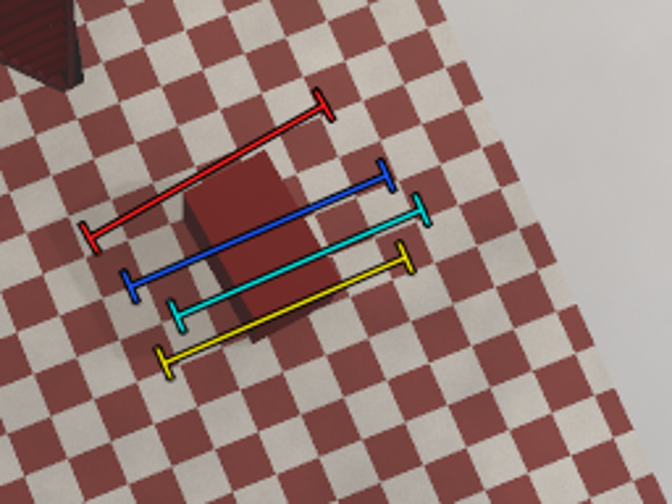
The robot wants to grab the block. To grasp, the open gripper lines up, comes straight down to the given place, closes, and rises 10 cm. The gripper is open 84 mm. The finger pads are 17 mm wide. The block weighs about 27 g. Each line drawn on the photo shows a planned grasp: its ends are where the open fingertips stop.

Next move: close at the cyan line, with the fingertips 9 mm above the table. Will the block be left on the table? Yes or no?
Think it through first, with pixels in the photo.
Open fingertips: [176, 316] and [421, 209]
Way in: clear.
The fingers overlap it by 13 mm from their tips.
Width at the pads: 29 mm
Once gripped, the pads press on it head-on.
Weight: about 27 g
Center of mass: [258, 248], 9 mm horizontally from the middle of where it's gripped
The pads can hold that.
Answer: No
